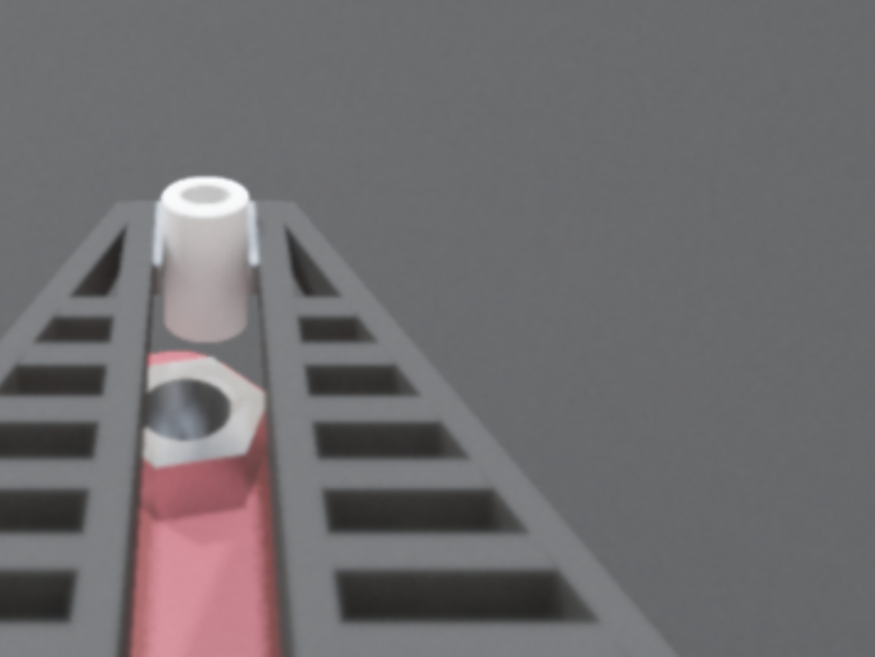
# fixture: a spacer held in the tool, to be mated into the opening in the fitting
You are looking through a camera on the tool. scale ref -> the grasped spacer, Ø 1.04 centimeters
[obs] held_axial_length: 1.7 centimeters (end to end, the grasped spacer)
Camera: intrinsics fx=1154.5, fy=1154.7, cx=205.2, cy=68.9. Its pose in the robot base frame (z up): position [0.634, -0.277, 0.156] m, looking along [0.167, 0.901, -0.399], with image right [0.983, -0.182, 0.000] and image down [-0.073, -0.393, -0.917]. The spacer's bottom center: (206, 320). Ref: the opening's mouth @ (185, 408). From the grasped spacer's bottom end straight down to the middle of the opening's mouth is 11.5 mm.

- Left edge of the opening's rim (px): (138, 408)
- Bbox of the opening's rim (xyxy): [138, 378, 231, 440]
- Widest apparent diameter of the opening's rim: 94 px
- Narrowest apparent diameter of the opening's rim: 62 px
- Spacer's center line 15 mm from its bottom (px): (205, 212)
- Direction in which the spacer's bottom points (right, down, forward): [0.00, 0.95, 0.32]
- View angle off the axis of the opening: 50 degrees
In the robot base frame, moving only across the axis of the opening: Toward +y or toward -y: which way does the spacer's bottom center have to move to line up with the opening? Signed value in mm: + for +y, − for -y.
-2.5
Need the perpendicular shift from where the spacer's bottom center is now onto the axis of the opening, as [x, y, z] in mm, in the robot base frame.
[-3.2, -2.5, 0.0]
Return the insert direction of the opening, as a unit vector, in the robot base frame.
[0.00, 0.00, -1.00]
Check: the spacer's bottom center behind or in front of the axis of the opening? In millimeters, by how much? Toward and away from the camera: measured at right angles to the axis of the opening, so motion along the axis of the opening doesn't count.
Behind, 3.0 mm
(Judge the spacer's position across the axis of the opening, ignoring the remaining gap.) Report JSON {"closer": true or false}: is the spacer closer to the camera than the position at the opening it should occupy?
{"closer": false}
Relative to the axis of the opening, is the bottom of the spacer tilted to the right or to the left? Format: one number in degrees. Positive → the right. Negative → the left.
0
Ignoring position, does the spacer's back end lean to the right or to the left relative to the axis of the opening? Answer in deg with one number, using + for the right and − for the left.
0
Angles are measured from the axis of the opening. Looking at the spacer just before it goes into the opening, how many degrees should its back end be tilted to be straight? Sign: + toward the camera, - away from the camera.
+5°
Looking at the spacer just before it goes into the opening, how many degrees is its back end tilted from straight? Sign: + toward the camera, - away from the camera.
-5°
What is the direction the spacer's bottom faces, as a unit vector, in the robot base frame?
[-0.01, -0.09, -1.00]
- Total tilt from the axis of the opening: 5 degrees
